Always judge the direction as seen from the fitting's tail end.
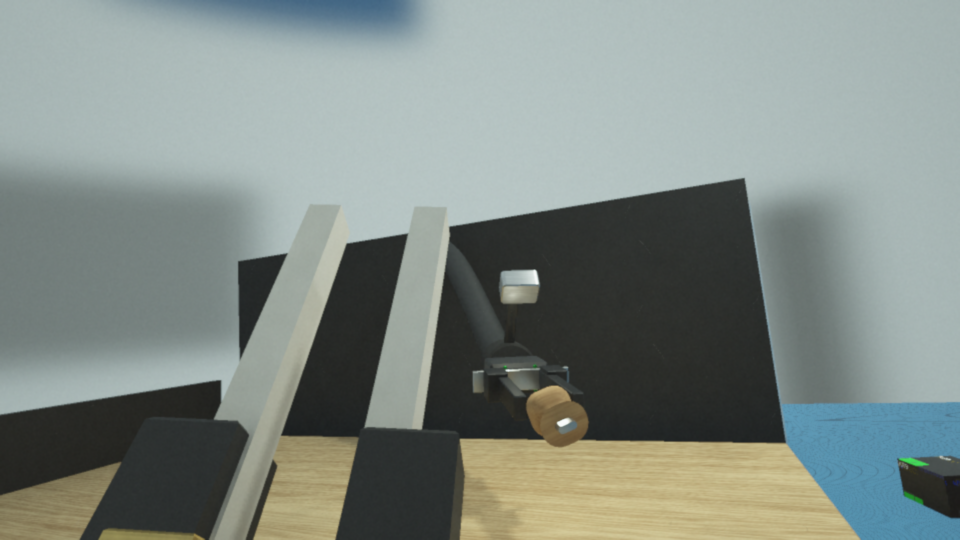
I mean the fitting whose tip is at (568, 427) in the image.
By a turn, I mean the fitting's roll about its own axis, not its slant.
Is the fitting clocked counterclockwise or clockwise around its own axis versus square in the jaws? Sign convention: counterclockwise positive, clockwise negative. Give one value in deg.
-20
